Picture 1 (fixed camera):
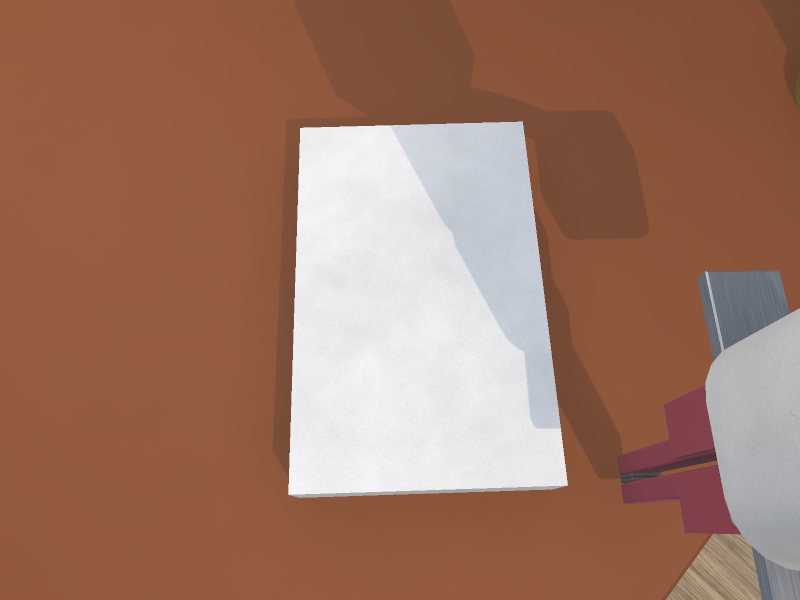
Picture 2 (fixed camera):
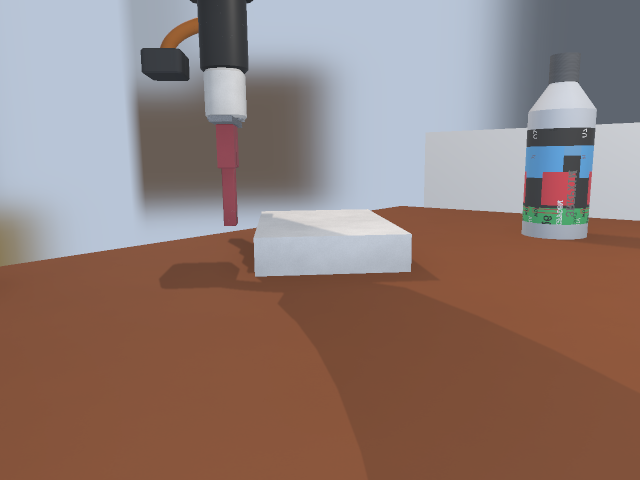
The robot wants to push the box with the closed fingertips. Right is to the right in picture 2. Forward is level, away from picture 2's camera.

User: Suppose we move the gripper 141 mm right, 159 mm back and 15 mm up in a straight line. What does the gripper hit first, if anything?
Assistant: The box
